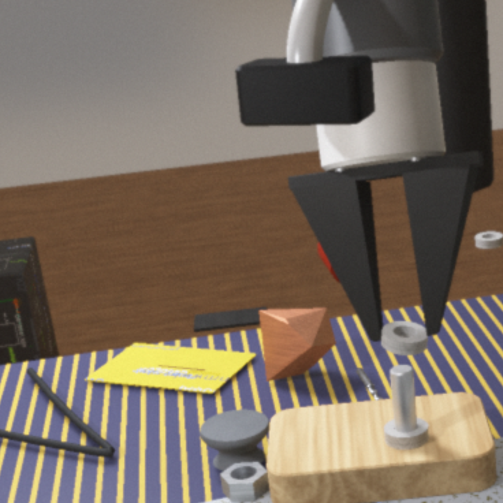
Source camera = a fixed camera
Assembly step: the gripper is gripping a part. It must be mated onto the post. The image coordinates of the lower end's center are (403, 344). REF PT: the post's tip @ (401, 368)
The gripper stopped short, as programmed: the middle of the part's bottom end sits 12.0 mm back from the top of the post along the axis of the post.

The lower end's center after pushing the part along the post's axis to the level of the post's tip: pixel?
(405, 368)
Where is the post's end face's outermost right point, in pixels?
(411, 368)
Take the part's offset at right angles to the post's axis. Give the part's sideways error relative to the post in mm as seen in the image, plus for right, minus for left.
+2.0 mm
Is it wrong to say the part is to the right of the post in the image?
No
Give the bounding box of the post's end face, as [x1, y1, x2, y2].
[391, 364, 411, 373]
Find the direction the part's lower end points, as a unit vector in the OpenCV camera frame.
[-0.10, 0.88, 0.47]
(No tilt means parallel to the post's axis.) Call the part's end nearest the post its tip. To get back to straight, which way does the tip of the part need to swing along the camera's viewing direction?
Toward the camera
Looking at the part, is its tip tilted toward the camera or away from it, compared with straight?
away
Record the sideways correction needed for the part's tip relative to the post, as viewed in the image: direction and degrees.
Right, 9°
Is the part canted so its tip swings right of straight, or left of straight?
Left
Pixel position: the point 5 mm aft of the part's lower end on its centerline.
(405, 334)
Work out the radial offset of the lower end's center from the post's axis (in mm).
2.0 mm
